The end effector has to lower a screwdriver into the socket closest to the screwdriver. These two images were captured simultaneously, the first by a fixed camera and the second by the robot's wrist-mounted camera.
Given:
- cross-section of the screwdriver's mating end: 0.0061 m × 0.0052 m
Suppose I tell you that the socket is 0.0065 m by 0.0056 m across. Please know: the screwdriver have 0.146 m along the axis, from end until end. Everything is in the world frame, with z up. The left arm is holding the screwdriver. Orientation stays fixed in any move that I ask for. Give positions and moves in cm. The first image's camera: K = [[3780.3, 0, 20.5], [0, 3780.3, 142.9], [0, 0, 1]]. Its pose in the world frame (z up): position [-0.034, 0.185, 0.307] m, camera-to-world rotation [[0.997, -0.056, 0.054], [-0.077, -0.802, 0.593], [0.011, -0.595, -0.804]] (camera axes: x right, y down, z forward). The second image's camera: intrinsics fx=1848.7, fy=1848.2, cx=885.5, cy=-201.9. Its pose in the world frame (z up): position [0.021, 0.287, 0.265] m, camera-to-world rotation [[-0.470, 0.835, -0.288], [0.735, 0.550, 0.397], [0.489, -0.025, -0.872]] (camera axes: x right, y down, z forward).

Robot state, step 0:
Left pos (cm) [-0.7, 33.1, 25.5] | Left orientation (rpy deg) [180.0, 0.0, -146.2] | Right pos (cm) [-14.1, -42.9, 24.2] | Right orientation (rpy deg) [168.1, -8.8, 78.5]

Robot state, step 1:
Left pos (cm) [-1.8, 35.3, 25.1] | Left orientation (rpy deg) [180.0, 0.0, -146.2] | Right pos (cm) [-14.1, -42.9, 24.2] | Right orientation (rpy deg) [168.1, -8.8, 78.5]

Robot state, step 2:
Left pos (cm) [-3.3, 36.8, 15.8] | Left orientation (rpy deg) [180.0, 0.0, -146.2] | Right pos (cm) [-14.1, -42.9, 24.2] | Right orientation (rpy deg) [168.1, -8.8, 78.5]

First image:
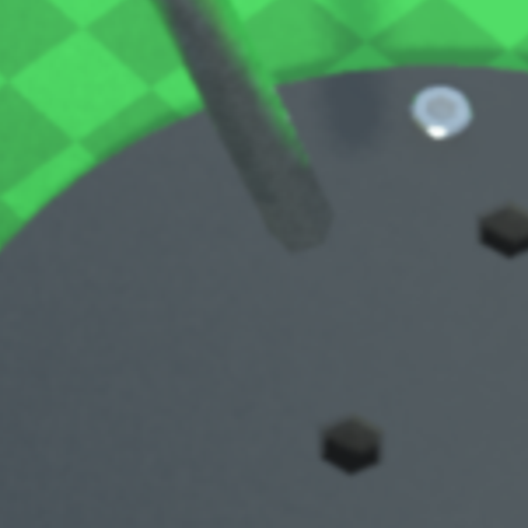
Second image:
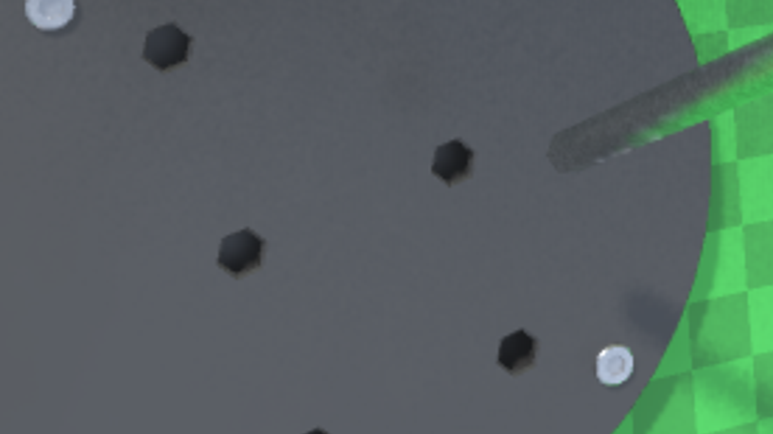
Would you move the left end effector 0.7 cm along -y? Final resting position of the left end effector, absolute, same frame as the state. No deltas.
[-3.3, 36.1, 15.8]
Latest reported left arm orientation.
[180.0, 0.0, -146.2]
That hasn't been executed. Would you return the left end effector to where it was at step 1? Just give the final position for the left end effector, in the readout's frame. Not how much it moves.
[-1.8, 35.3, 25.1]
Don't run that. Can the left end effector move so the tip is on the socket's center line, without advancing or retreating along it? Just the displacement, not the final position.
[0.8, 0.0, 0.0]
